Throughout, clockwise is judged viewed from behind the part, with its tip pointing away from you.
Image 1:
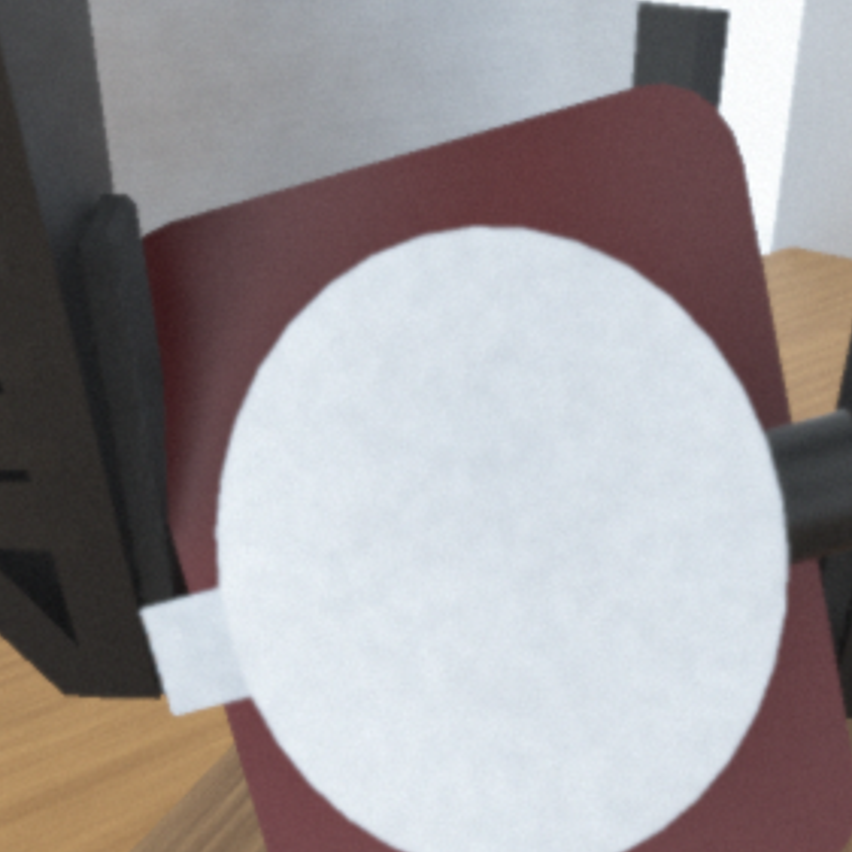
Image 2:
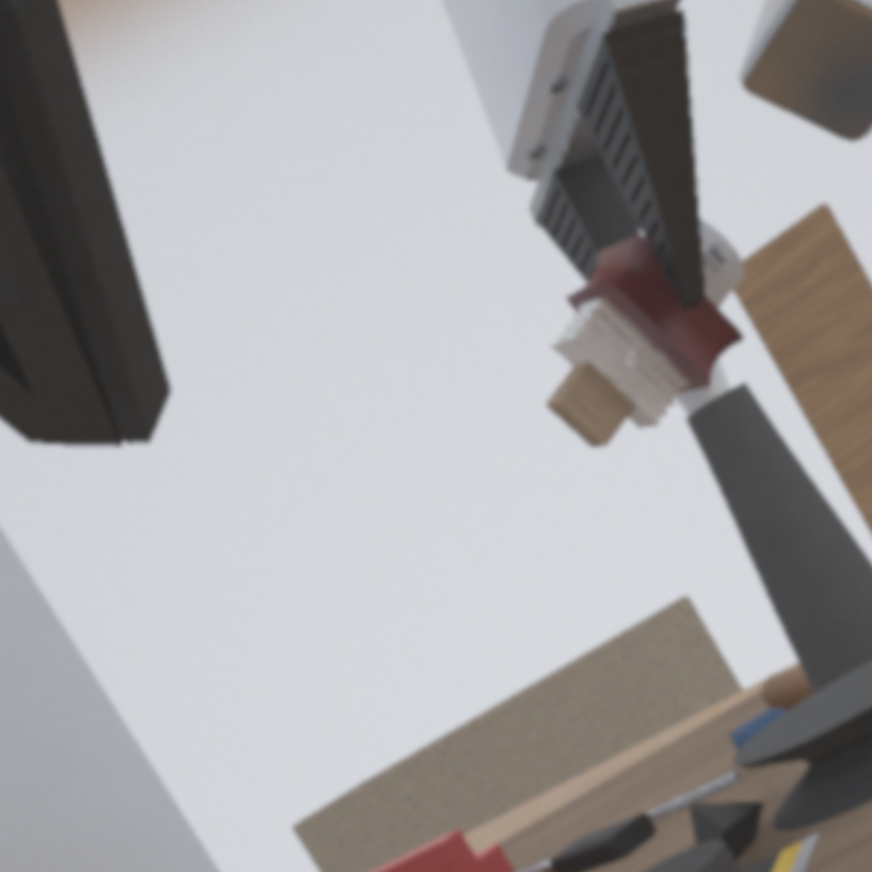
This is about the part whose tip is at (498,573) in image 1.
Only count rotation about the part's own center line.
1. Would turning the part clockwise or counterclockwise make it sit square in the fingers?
clockwise

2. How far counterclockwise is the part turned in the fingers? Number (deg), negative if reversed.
16
